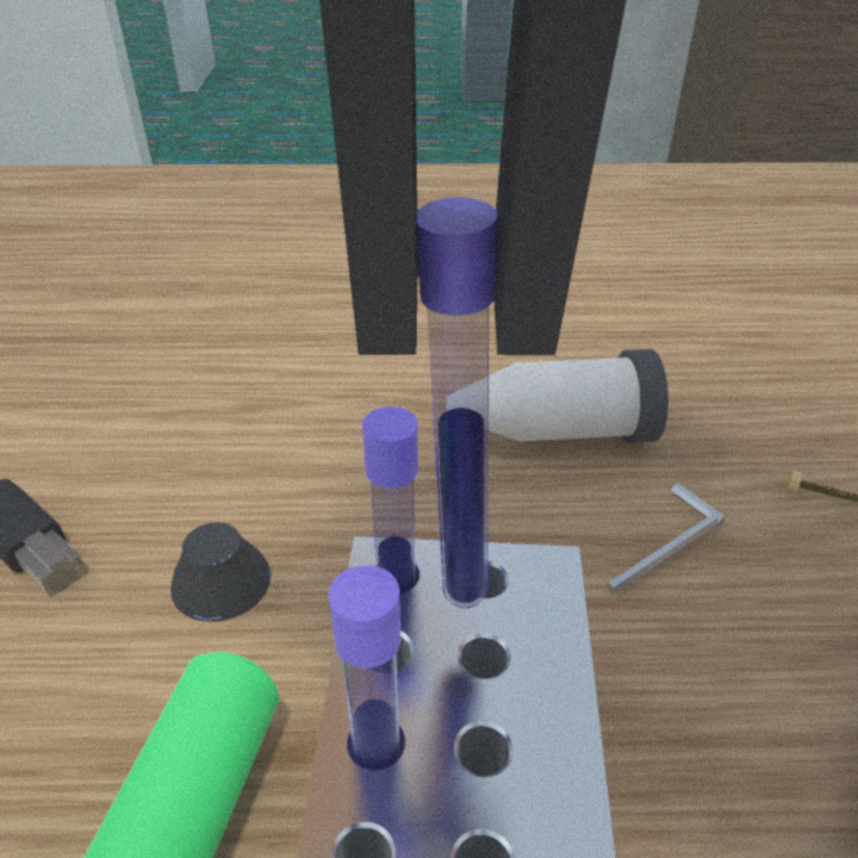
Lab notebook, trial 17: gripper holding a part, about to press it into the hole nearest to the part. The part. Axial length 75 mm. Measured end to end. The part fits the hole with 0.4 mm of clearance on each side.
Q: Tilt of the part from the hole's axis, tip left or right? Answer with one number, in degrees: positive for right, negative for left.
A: 3
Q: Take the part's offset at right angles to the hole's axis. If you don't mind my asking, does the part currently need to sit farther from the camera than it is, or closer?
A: closer
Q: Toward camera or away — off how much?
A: 3 mm away from the camera.
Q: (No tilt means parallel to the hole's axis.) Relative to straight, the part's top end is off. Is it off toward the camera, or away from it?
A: toward
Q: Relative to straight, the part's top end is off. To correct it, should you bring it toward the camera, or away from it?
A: away
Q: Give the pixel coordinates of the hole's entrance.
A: [484, 655]
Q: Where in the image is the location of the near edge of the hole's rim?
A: [483, 676]
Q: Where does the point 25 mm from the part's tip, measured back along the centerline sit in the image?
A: [462, 498]
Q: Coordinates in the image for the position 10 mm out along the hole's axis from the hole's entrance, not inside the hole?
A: [486, 624]
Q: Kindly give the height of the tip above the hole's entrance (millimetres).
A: 15
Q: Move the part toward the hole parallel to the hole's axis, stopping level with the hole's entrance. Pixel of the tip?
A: [462, 639]
